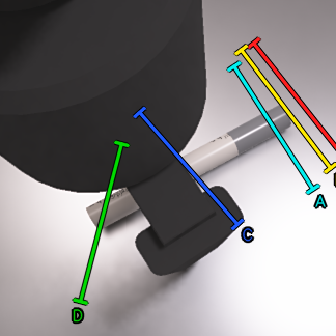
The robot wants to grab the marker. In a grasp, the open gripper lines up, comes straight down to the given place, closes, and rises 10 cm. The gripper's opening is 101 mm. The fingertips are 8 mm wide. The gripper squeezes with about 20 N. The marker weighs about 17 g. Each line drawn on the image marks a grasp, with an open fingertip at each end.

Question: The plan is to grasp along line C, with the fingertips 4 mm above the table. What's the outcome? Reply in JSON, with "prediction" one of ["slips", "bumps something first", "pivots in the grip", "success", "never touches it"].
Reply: {"prediction": "success"}
